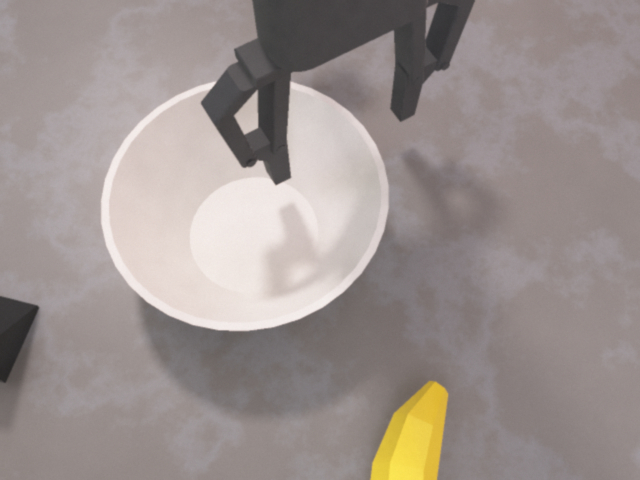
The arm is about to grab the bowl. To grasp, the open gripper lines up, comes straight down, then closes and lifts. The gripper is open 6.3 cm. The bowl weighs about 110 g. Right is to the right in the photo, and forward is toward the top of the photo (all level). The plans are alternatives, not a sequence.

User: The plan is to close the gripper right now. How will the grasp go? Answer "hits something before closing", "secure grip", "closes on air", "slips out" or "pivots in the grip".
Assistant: pivots in the grip

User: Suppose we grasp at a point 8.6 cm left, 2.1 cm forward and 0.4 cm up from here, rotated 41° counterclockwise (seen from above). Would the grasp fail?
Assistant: Yes.
